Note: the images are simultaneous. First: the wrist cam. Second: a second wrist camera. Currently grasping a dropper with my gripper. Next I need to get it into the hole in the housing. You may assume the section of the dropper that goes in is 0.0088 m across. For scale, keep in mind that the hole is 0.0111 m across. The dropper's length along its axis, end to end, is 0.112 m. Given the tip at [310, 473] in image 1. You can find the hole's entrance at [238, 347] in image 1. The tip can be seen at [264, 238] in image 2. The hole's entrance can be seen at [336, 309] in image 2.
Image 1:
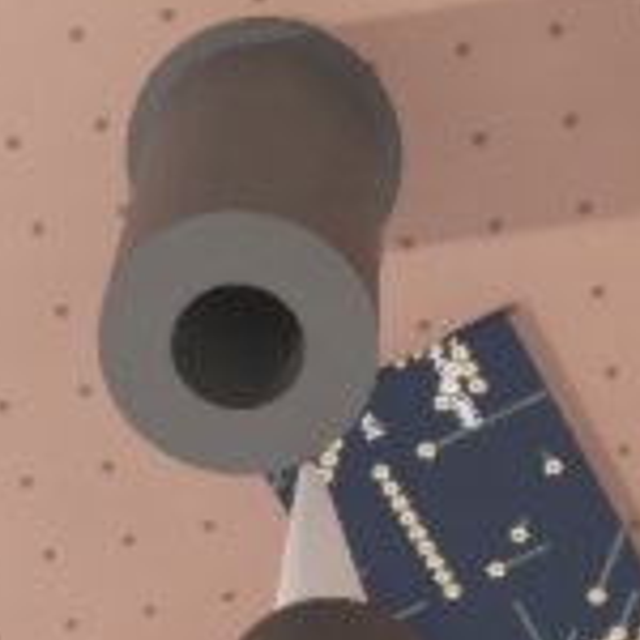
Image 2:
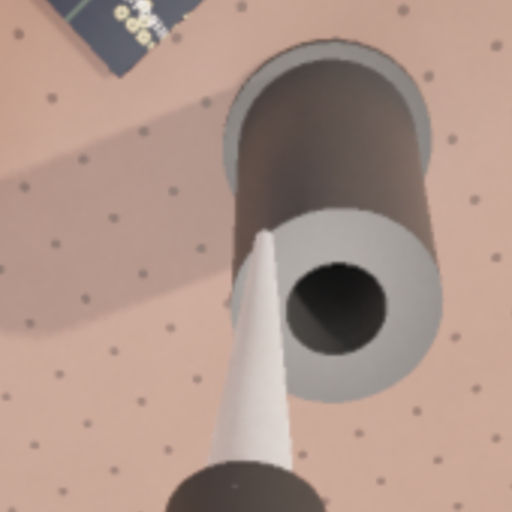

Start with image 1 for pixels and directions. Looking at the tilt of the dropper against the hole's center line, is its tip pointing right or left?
left
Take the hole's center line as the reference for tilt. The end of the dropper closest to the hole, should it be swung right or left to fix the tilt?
It should be swung right.
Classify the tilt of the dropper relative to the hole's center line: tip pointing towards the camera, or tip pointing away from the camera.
away
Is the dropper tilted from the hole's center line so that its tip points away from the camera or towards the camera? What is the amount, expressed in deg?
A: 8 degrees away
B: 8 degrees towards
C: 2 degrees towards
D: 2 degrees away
A
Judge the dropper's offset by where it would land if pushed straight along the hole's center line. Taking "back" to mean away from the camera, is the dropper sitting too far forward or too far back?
too far back
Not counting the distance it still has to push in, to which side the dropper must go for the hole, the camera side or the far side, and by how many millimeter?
To the camera side, 9.9 mm.
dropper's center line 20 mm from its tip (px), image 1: [317, 559]
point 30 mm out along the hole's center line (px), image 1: [214, 517]
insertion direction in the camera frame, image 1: [0.03, -0.55, 0.84]
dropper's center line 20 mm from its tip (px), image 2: [256, 351]
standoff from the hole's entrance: 1.5 mm
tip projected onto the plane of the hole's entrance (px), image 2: [264, 231]
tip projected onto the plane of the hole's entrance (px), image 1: [310, 465]
